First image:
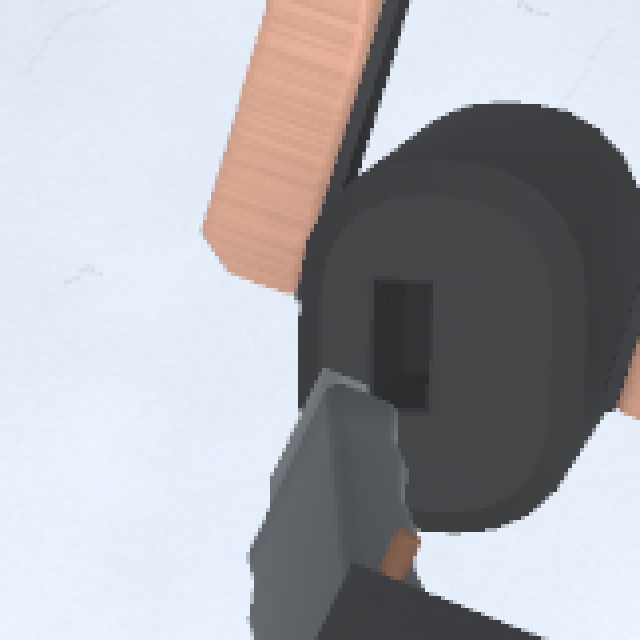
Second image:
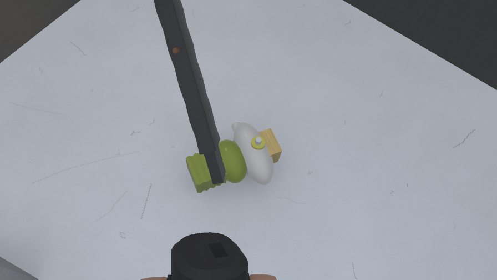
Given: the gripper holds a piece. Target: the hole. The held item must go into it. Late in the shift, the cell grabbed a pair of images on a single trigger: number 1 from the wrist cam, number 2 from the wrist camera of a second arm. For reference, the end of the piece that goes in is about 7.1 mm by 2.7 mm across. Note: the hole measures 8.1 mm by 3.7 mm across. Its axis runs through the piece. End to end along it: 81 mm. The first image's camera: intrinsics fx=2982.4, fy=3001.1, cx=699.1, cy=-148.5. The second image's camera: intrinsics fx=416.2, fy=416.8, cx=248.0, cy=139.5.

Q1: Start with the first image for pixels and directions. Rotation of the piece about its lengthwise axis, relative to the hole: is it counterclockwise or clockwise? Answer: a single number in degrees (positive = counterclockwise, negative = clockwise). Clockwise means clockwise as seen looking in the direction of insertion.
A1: -24
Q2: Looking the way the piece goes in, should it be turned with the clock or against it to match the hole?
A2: Against it
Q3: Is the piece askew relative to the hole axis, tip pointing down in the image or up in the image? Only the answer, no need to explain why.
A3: Up
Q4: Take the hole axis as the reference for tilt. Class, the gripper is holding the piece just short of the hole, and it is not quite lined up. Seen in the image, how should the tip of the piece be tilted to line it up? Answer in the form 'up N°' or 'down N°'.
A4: down 4°
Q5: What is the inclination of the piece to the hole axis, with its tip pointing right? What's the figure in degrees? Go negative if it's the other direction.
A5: -17
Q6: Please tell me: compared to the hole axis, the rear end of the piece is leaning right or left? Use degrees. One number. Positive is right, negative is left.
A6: 17
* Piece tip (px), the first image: (318, 430)
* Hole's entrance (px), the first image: (399, 347)
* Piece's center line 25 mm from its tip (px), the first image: (333, 604)
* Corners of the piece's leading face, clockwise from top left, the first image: (322, 365), (366, 383), (313, 495), (269, 477)
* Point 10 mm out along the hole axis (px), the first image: (360, 386)
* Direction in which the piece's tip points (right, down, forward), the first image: [-0.15, -0.15, 0.98]
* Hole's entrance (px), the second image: (217, 248)
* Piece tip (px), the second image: (219, 178)
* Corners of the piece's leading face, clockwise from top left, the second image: (216, 174), (226, 172), (223, 182), (213, 185)
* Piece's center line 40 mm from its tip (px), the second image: (174, 22)
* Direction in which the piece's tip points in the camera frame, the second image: [0.25, 0.93, 0.27]
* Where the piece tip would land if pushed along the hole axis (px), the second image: (217, 249)
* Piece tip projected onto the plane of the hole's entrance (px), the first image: (400, 345)
